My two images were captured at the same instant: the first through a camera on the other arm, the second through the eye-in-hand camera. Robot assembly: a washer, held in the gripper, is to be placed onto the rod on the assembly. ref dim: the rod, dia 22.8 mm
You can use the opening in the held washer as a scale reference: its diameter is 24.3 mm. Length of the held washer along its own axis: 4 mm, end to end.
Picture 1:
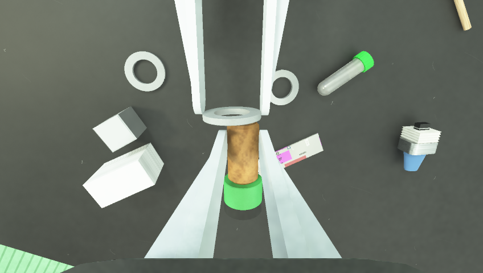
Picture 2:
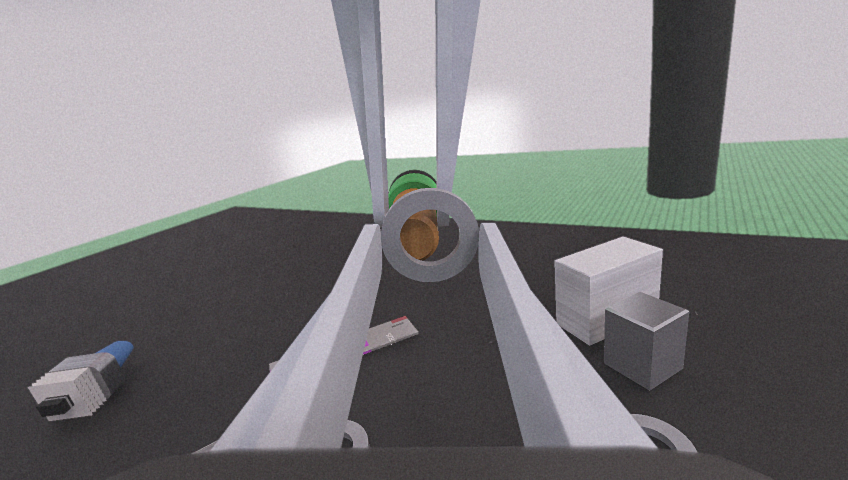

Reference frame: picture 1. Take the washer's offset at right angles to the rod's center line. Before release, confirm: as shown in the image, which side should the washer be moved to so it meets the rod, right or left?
Right

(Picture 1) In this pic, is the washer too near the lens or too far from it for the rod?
Too near
